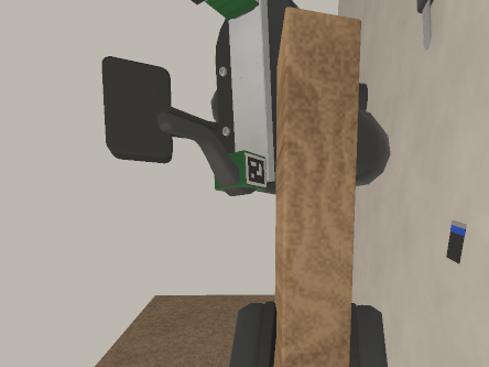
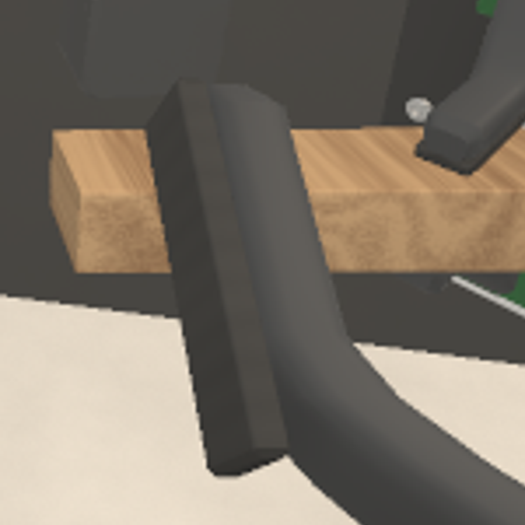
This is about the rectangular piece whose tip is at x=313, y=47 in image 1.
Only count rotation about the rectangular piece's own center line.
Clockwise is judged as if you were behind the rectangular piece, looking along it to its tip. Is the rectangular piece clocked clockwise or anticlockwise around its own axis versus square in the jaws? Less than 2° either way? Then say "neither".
clockwise
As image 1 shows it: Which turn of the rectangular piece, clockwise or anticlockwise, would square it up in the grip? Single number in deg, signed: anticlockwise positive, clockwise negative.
10
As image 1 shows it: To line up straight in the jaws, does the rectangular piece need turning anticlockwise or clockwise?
anticlockwise
